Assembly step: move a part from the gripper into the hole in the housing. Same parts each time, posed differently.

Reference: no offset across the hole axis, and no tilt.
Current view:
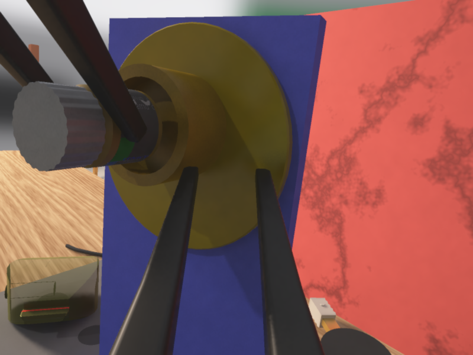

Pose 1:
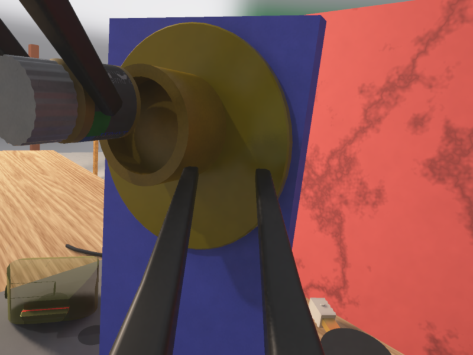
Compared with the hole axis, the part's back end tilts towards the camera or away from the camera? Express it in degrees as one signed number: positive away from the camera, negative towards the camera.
+2
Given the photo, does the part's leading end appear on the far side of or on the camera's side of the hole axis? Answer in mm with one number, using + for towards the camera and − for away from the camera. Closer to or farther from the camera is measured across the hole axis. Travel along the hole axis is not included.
-6.5
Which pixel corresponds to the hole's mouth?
(139, 126)
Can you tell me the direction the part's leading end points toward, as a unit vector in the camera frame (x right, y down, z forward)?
[0.50, -0.18, 0.85]
